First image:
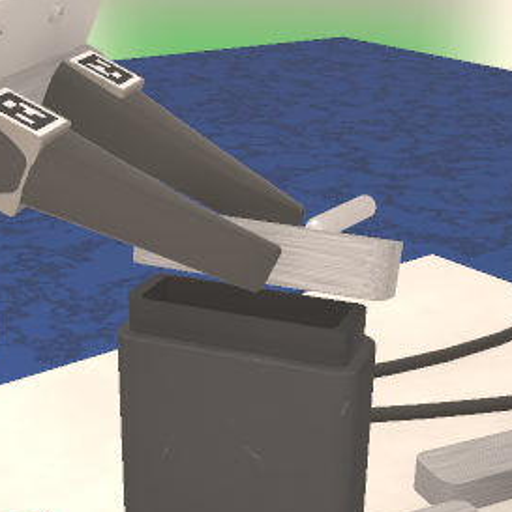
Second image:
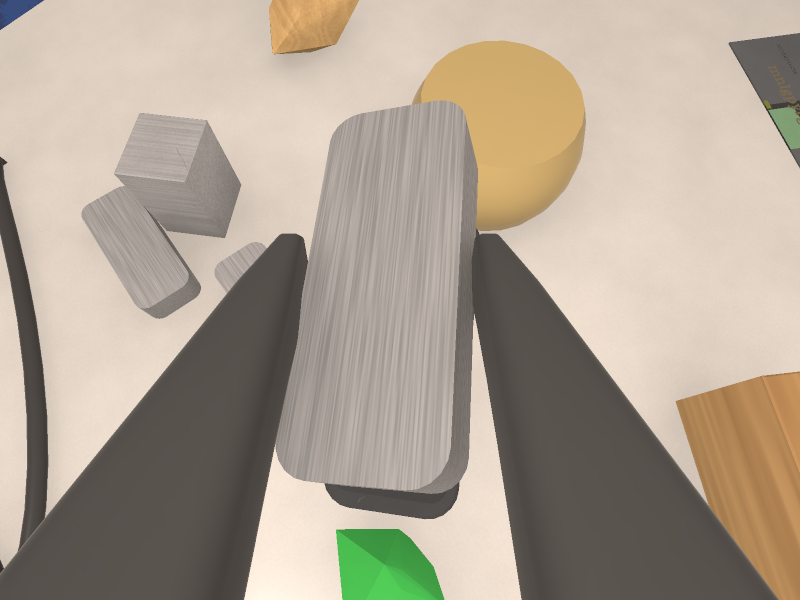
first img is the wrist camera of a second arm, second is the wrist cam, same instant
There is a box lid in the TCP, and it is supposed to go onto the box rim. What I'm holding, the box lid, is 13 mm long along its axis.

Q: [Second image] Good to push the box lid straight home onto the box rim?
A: Not yet. Tilt the box lid's tail end 17.4° right and 2.2° closer to the camera, pivoting on its leading end. Turn it 3.0° clockwise, as seen from its tail end. Move the box lid 0.0012 m right and 0.0040 m closer to the camera. Then slide it straight on.
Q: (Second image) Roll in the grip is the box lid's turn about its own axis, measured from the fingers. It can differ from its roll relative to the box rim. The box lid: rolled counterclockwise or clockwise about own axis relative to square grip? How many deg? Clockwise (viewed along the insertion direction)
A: Clockwise, 5.4°
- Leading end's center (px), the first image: (264,279)
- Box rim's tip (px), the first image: (246,301)
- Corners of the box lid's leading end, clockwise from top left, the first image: (125,261), (162,259), (397,296), (381,302)
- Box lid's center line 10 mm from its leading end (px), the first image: (270,238)
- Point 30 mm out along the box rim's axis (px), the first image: (248,181)
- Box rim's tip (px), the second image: (410,331)
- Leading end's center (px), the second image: (404,299)
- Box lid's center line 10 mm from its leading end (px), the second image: (386,274)
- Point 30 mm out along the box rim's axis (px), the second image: (414,259)
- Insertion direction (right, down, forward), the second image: [0.00, 0.36, 0.93]
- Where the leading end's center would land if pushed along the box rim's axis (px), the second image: (404,310)
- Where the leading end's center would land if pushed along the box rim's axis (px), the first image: (264,301)
